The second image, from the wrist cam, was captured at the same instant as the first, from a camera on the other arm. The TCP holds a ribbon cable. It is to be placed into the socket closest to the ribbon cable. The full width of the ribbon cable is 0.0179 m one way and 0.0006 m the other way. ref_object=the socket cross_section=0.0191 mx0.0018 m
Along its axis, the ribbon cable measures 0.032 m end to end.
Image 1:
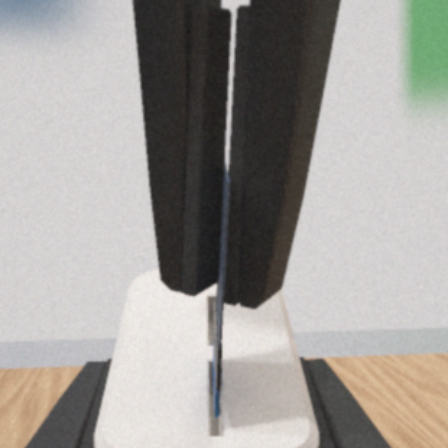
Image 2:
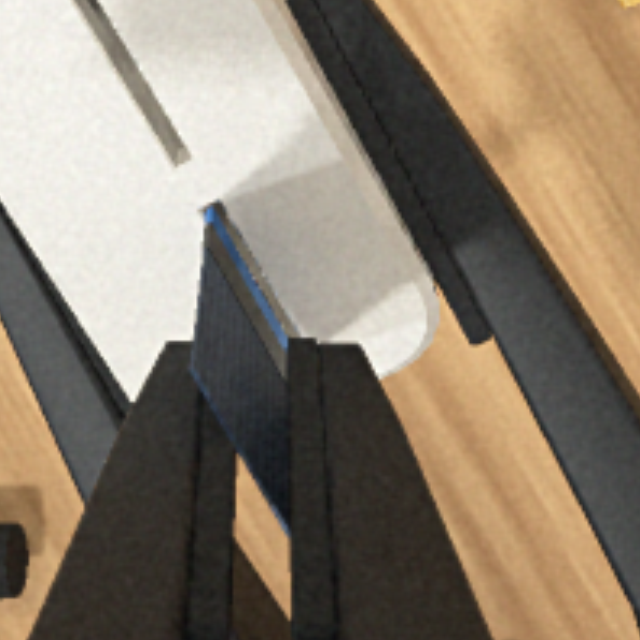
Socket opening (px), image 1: (215, 394)
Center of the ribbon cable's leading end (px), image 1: (215, 386)
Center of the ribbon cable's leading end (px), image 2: (256, 289)
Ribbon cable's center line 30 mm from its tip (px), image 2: (253, 455)
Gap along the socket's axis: 1 mm
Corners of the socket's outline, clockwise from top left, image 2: (200, 210), (218, 201), (315, 364), (298, 371)
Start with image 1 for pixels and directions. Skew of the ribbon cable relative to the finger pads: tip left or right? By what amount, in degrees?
0°
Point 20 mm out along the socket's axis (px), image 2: (258, 414)
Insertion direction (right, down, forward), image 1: [0.01, 0.94, 0.33]
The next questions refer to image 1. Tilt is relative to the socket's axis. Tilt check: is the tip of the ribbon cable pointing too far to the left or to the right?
left
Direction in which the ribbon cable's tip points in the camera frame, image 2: [0.01, -0.20, 0.98]
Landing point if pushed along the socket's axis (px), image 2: (256, 284)
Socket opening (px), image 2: (259, 288)
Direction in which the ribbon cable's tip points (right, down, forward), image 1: [-0.04, 0.97, 0.23]
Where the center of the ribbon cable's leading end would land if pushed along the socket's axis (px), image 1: (215, 392)
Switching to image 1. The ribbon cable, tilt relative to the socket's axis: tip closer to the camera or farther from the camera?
Closer
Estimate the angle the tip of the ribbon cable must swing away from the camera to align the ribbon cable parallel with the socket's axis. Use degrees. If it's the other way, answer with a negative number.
6
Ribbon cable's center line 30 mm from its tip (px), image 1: (225, 187)
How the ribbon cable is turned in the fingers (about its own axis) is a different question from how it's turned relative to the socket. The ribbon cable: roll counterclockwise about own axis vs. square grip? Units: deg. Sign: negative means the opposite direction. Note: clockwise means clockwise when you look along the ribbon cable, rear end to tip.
28
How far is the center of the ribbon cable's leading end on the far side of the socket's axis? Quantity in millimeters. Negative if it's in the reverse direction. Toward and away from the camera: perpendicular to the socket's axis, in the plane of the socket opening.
1
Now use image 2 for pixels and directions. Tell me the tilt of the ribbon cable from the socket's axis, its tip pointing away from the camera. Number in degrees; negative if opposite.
7
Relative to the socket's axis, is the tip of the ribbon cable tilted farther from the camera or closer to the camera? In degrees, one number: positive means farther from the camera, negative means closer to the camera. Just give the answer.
7
